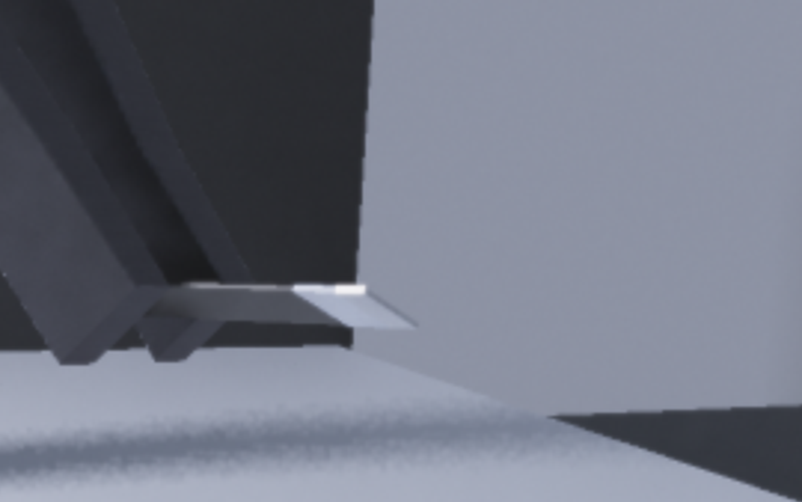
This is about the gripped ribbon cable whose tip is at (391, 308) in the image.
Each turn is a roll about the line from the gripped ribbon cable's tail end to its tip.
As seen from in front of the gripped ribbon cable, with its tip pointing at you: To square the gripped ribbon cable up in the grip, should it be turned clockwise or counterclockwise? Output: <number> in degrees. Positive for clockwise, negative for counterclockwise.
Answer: -19
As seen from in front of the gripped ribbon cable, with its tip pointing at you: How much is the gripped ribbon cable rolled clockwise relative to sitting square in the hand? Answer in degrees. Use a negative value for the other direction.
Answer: 19
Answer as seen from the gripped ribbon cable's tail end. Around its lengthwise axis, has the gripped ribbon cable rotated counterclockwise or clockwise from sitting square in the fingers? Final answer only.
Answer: counterclockwise
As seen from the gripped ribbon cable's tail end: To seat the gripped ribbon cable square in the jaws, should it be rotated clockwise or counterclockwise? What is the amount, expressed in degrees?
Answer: clockwise, 19°
